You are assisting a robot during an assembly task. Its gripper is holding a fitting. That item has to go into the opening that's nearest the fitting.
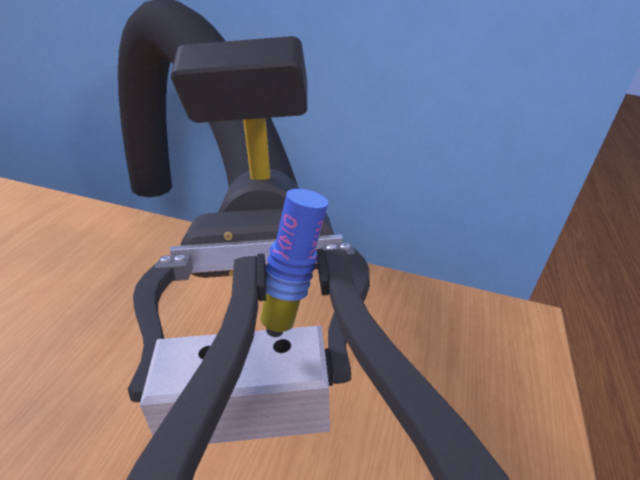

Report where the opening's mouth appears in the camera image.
(282, 346)
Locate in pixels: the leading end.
(274, 331)
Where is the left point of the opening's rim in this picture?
(272, 347)
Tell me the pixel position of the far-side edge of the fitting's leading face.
(273, 326)
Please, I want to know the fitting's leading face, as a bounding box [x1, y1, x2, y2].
[265, 326, 282, 337]
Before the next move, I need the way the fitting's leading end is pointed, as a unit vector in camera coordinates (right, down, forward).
[-0.25, 0.85, 0.46]
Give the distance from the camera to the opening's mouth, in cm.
16.9 cm
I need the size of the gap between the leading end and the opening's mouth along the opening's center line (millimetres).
10 mm
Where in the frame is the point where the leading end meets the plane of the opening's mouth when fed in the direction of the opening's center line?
(276, 351)
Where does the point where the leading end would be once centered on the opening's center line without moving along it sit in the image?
(279, 326)
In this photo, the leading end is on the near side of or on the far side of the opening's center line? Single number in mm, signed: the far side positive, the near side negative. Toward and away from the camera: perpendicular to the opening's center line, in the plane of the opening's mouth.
-2
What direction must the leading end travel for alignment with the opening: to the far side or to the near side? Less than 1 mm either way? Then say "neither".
far side
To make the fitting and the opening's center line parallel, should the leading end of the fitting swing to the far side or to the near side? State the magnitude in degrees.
far side, 5 degrees
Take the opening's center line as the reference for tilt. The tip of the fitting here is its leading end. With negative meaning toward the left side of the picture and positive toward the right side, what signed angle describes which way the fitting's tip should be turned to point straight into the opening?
+16°
